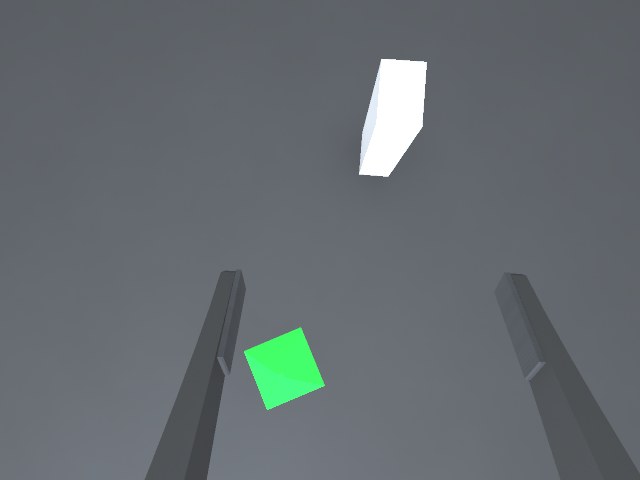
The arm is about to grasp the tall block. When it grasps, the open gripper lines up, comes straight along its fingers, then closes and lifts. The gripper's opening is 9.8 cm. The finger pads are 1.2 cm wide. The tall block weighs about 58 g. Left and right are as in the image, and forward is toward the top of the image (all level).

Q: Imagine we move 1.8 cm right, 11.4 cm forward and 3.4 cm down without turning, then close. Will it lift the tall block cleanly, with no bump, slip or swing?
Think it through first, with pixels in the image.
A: Open fingertips: (297, 45) and (497, 44)
Their height above the table: 9.0 cm
Way in: clear.
The fingers overlap it by 2.3 cm from their tips.
Width at the pads: 2.1 cm
Once gripped, the pads press on it head-on.
Weight: about 58 g
Center of mass: (385, 130)
The pads can hold that.
Answer: Yes
